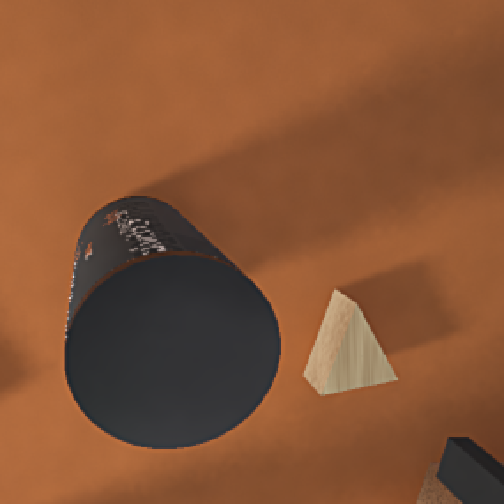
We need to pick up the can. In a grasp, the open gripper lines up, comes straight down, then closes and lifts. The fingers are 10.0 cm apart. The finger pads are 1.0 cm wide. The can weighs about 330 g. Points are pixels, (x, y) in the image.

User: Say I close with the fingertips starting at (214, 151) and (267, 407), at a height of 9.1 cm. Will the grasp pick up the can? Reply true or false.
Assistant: false
